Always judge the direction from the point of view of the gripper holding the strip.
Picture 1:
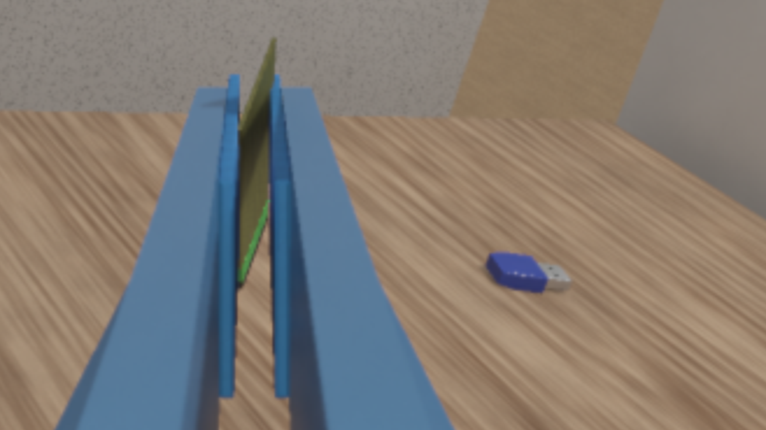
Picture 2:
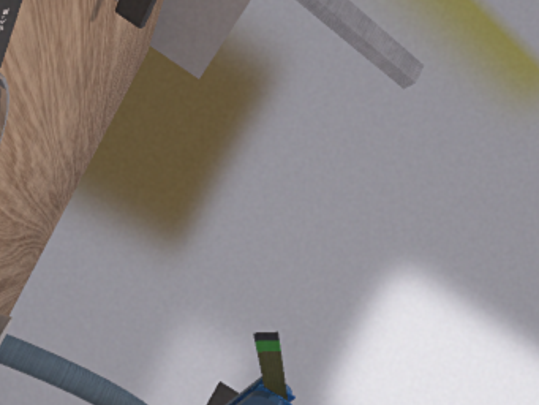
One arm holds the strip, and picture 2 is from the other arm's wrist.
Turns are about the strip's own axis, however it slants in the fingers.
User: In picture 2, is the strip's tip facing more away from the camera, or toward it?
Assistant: toward

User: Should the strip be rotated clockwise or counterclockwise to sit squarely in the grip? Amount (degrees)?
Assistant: counterclockwise, 20°
